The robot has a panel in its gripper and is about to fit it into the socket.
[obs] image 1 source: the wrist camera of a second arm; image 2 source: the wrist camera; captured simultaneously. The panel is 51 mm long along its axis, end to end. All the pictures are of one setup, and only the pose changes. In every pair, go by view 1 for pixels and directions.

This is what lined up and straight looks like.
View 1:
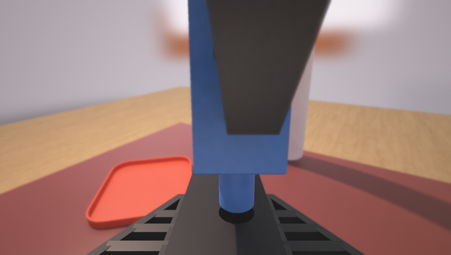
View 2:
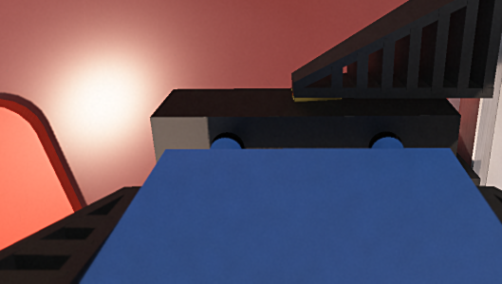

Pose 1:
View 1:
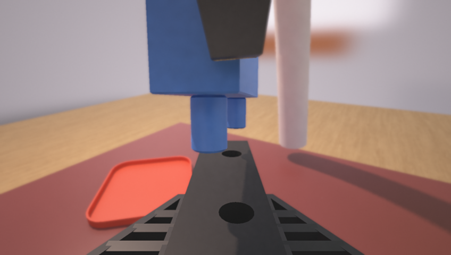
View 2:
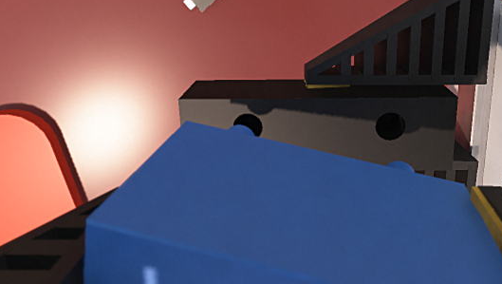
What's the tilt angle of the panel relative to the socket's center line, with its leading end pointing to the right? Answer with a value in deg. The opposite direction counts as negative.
+0.4
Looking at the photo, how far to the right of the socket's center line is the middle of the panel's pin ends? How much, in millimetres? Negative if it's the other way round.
-2
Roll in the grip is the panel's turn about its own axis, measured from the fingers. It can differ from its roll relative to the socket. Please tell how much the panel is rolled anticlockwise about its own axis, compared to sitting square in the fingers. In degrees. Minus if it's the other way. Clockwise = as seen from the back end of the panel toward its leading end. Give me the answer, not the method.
-11.3

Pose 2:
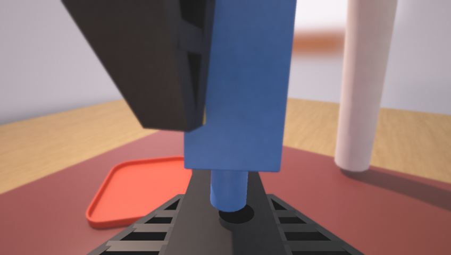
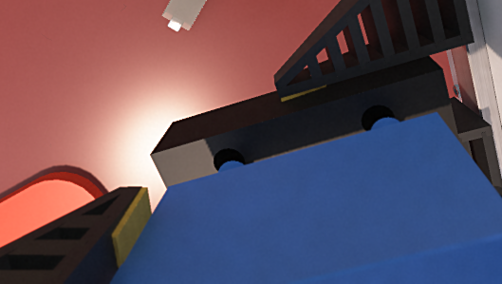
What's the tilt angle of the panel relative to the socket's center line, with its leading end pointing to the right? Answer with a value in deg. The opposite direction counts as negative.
-2.2
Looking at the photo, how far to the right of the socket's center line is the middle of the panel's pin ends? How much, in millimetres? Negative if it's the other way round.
-2
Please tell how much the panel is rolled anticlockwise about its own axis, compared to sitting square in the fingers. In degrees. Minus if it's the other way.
+17.5

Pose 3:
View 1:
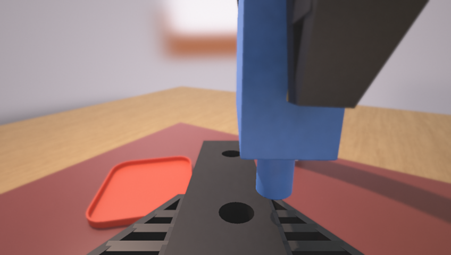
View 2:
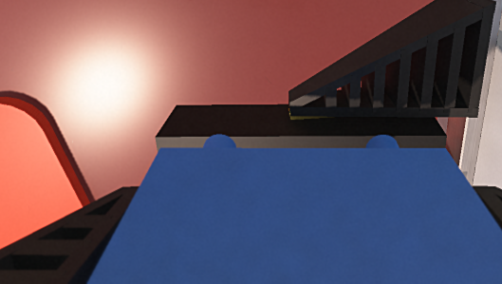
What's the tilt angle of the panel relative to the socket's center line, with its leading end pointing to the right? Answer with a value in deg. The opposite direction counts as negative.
-0.3
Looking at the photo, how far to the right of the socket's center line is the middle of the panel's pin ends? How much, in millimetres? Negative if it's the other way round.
+10
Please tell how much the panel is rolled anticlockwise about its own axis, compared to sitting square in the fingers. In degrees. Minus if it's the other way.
-2.0
